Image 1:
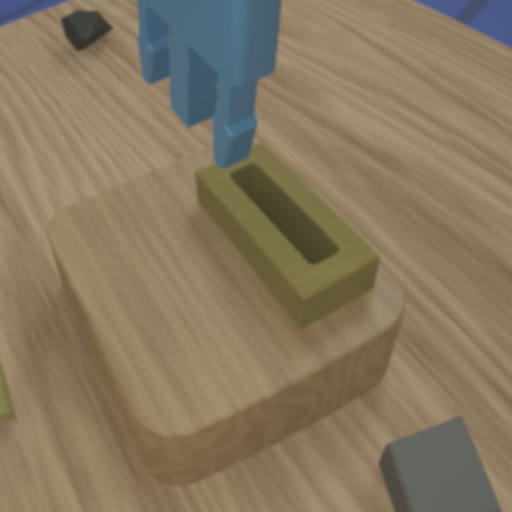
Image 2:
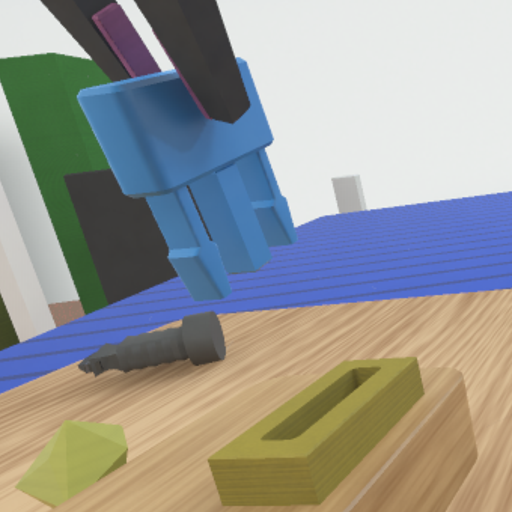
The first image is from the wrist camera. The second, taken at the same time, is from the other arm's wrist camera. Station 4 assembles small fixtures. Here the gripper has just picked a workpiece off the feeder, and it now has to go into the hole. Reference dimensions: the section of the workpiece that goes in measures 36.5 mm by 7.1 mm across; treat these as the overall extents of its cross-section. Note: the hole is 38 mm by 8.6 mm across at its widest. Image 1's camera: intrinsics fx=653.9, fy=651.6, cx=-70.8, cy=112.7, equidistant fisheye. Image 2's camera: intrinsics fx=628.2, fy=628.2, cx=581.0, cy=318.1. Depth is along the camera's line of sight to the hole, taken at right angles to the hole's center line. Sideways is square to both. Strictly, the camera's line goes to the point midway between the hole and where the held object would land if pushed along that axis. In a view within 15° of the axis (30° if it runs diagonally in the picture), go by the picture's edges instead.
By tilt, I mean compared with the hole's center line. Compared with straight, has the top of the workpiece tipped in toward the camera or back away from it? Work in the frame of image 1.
It has tipped 9 degrees in toward the camera.
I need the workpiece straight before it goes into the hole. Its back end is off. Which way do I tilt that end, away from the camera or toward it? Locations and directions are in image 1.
Away from the camera.
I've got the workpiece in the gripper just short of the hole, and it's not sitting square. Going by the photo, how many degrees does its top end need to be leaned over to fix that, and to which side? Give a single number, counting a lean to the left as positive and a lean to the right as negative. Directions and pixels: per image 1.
7°
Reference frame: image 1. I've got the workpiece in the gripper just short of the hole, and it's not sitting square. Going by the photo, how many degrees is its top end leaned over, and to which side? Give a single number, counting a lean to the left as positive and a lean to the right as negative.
-7°
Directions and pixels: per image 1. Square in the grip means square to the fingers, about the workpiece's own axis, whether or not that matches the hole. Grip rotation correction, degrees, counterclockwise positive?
-15°
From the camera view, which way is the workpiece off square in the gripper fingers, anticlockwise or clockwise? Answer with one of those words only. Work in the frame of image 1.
anticlockwise
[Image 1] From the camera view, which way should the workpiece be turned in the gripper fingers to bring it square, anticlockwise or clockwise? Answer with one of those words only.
clockwise
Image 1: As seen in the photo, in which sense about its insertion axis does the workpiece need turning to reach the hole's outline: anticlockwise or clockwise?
clockwise
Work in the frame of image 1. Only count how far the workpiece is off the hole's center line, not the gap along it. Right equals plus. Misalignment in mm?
-19 mm
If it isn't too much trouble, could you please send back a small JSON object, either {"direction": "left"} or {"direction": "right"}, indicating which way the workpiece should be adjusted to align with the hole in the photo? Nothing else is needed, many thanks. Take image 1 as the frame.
{"direction": "right"}
